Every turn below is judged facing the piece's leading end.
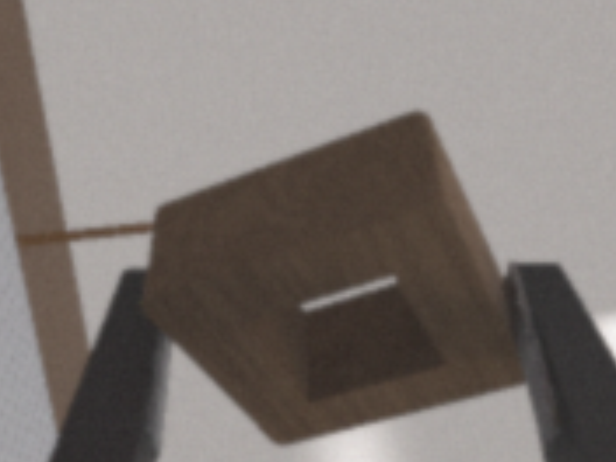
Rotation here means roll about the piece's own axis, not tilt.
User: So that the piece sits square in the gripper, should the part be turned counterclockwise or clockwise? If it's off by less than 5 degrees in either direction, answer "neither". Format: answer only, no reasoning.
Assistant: counterclockwise

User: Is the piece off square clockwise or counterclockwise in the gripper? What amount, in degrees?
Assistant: clockwise, 25.5 degrees
